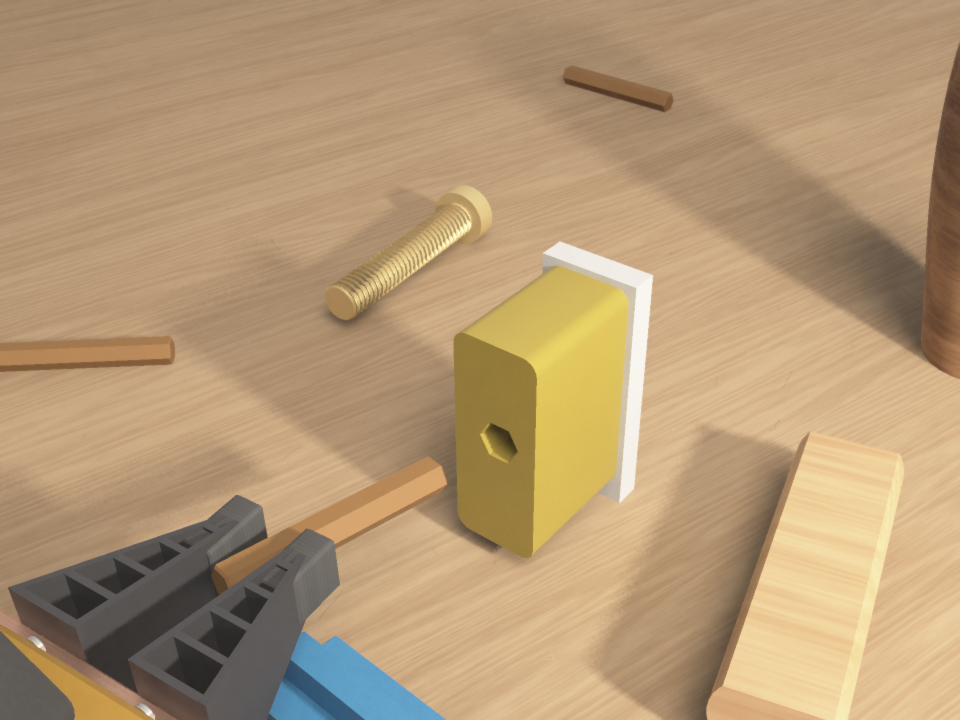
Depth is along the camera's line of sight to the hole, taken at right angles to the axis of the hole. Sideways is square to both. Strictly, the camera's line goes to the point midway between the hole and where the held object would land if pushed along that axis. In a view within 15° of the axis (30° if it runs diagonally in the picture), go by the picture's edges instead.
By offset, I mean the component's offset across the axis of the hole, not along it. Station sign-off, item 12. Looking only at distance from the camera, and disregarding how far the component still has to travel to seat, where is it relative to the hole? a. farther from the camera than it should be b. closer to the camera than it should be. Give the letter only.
a

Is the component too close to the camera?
No.

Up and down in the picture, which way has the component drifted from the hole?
Up

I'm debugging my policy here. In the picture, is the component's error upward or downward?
Upward

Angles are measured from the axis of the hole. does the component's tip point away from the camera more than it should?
no

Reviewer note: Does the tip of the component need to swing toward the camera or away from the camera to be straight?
The tip needs to swing 4° away from the camera.

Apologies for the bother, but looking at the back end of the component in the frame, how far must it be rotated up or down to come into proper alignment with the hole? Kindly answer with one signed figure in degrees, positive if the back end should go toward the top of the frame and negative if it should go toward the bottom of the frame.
-10°
